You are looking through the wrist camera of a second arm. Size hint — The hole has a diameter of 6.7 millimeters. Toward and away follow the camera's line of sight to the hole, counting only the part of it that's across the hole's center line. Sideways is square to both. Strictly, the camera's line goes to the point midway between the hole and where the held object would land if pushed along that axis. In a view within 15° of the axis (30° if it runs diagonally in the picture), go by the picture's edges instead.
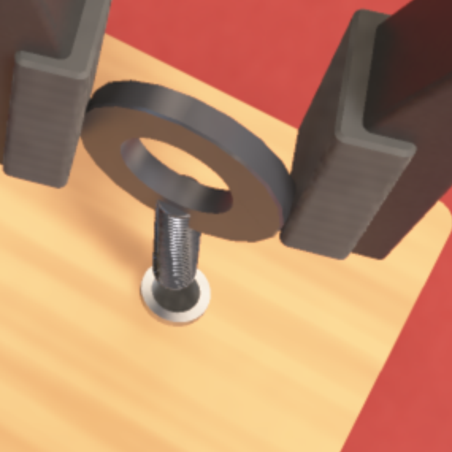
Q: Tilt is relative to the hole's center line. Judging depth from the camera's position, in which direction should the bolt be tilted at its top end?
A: Away from the camera's position

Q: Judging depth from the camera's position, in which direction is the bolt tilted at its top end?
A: Toward the camera's position
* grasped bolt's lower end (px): x=174, y=270
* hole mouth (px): x=175, y=290
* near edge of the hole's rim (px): x=167, y=310
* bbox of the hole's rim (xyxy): [151, 268, 200, 312]
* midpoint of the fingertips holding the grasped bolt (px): x=182, y=158
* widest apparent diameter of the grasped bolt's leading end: 44 px
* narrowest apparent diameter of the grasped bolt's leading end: 39 px
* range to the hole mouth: 19.9 cm
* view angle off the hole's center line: 26°
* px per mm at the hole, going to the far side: 6.4
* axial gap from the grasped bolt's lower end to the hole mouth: 0.0064 m
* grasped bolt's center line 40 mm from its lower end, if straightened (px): x=233, y=119
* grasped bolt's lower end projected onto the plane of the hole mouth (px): x=166, y=289
